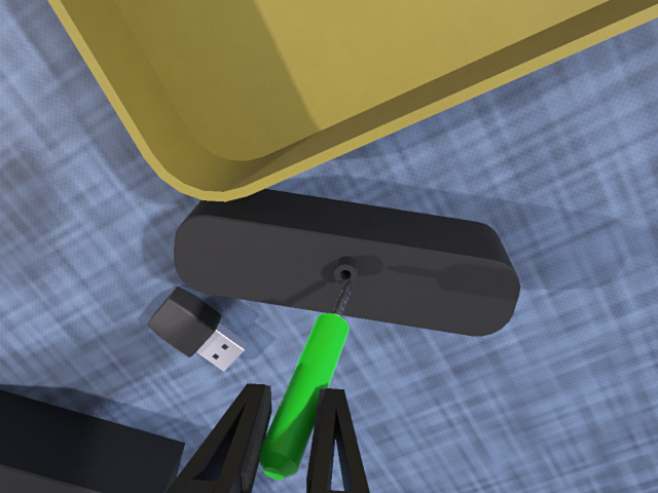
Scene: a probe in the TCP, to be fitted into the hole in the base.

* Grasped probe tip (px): (350, 280)
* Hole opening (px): (345, 274)
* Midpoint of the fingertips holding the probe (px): (295, 399)
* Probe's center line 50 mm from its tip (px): (278, 460)
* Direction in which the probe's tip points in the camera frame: [0.29, -0.61, 0.73]
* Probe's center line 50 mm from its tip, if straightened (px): (336, 422)
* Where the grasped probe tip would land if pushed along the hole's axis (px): (350, 276)
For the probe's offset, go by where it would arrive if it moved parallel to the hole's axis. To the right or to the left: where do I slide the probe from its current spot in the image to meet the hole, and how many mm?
To the left, 1 mm
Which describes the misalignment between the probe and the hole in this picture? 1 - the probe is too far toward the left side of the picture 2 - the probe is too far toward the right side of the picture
2
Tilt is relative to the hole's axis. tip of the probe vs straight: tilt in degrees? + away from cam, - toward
-15°
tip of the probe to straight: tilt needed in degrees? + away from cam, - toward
+15°
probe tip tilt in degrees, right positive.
11
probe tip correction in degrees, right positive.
-11
